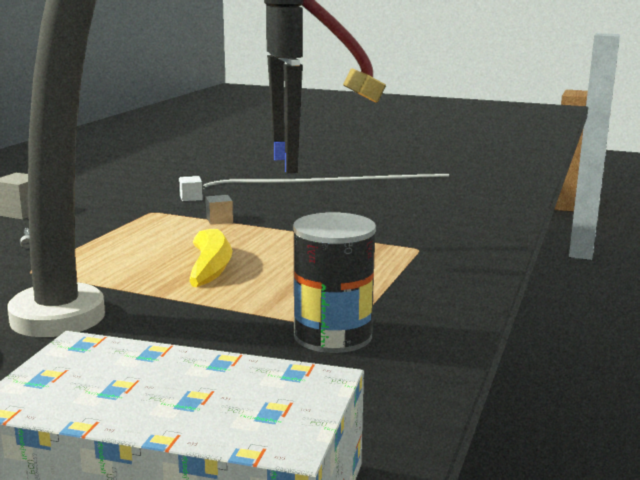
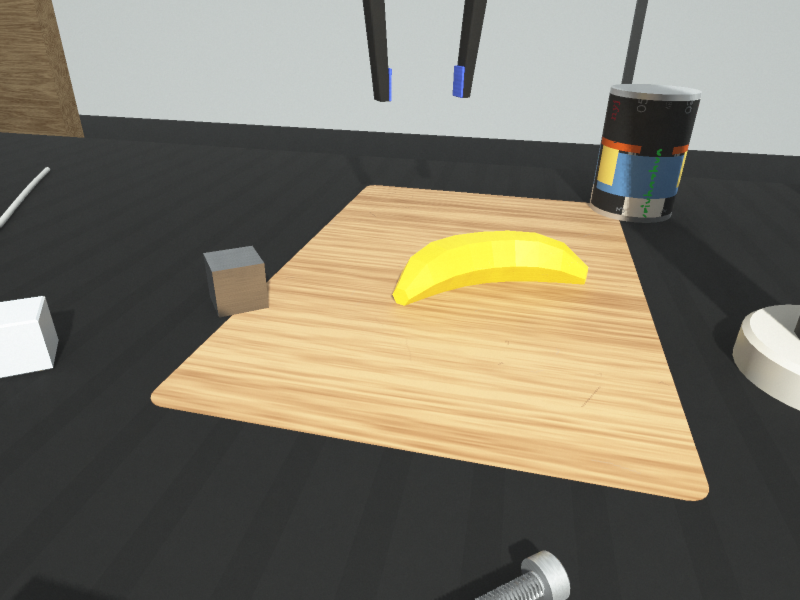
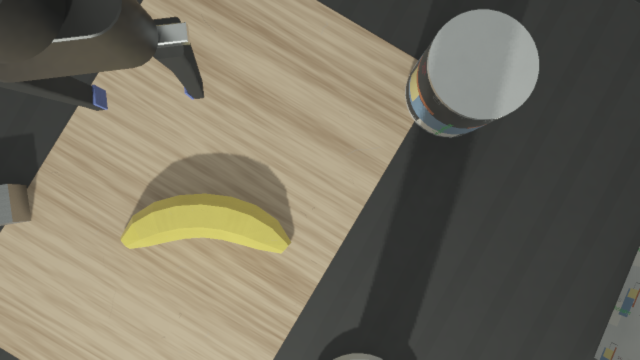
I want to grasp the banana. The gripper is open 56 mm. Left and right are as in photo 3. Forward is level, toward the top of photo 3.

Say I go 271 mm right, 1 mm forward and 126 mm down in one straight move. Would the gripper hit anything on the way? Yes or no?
Yes
